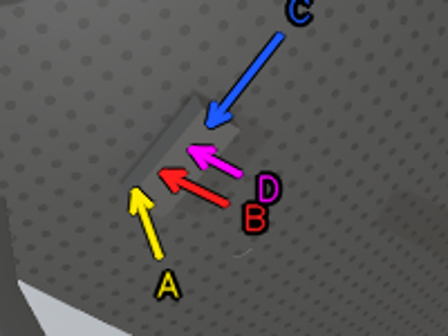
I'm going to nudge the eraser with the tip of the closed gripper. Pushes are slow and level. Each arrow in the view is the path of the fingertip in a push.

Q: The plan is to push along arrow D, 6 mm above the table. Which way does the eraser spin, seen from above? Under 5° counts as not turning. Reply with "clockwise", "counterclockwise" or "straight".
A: counterclockwise
